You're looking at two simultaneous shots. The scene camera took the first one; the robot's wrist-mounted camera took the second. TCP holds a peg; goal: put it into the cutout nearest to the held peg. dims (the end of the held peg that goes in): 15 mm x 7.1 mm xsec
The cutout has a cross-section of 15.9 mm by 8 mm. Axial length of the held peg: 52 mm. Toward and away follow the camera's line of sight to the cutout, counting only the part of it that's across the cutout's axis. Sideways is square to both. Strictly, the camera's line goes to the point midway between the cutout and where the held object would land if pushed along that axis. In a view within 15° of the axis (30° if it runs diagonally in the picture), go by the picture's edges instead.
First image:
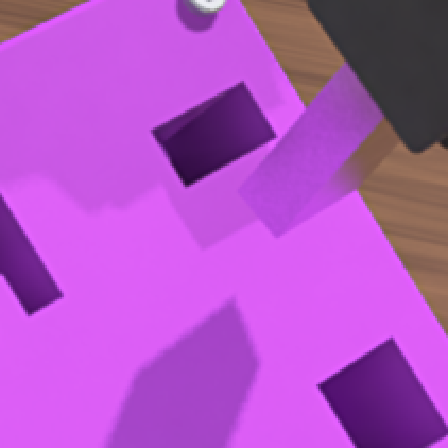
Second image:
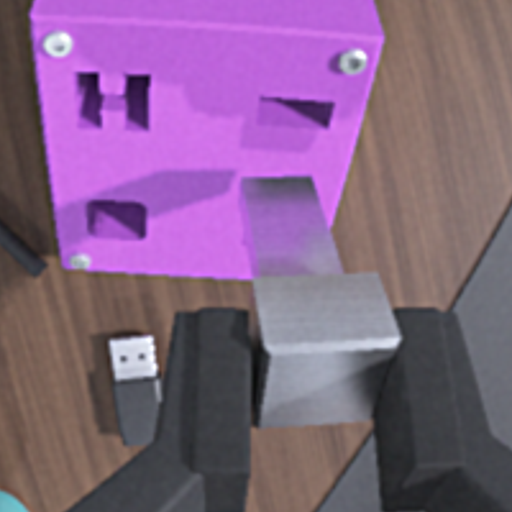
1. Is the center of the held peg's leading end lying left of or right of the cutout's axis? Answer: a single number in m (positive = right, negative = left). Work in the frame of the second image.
-0.0055
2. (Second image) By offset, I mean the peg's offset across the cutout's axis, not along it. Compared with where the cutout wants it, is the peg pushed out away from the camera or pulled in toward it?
Pushed out
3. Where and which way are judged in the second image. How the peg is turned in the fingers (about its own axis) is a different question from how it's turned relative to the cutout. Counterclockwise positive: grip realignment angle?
+2°
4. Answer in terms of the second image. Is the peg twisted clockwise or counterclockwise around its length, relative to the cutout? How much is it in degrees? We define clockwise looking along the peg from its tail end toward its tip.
1° counterclockwise
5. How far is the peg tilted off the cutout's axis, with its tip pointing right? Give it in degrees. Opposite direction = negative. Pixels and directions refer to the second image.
-7
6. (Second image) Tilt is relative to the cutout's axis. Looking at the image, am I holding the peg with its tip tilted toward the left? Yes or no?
Yes
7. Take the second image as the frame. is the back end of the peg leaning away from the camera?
no
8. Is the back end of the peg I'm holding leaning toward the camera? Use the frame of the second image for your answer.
Yes.
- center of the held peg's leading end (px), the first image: [297, 190]
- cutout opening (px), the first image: [214, 133]
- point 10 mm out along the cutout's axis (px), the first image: [258, 101]
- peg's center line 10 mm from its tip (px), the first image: [339, 141]
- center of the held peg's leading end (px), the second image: [274, 189]
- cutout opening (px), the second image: [295, 113]
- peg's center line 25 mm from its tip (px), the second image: [295, 272]
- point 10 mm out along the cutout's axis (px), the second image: [298, 146]
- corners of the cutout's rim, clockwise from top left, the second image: [259, 96], [335, 101], [328, 130], [255, 125]
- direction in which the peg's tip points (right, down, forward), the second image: [-0.05, -0.62, 0.79]
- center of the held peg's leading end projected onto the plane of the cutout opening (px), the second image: [272, 150]
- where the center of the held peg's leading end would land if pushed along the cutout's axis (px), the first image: [245, 226]
